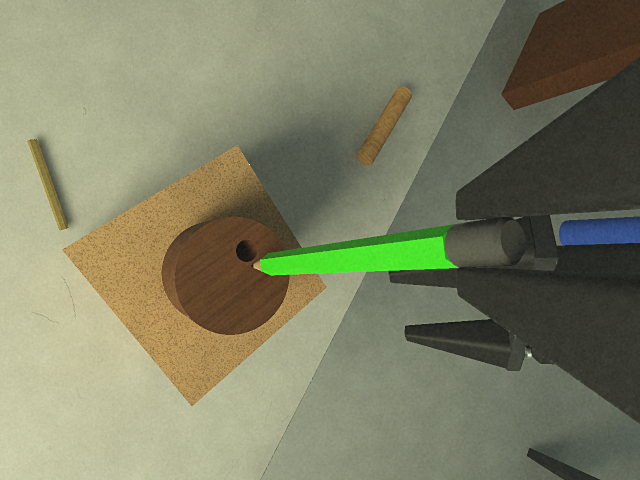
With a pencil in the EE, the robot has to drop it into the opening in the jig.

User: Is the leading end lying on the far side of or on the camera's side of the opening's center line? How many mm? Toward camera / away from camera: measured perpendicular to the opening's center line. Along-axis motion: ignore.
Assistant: far side, 2.1 mm
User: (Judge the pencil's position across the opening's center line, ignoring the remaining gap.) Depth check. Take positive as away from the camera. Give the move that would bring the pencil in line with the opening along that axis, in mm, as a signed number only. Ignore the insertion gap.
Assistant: -2.1
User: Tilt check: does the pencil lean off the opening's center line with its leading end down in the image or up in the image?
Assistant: down
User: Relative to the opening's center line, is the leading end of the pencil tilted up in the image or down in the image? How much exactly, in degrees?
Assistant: down, 4 deg
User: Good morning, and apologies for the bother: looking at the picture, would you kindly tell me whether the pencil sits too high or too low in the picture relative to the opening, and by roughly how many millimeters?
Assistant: Too low, by 7.8 mm
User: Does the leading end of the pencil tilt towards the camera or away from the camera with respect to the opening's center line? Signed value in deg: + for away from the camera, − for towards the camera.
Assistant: -1
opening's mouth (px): (246, 250)
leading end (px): (252, 265)
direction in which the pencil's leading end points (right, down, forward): [-0.51, 0.09, 0.85]
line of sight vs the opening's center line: 20 deg
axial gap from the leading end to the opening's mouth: 4.0 mm
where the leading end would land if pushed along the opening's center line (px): (249, 265)
